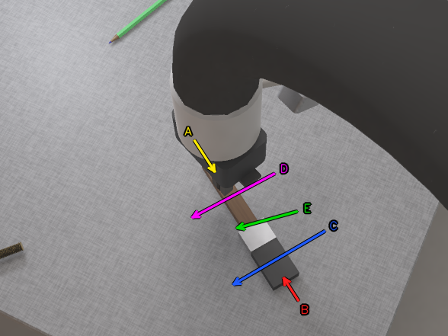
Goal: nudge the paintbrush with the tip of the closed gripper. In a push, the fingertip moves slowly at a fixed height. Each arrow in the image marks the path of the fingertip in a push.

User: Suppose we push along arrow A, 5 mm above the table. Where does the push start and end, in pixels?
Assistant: From (194, 140) to (214, 171)

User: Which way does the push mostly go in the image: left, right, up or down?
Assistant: down

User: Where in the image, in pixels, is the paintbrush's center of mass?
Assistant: (249, 225)

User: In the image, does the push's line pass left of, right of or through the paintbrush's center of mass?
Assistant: Through it

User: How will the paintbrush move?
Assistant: It slides along with almost no turn.
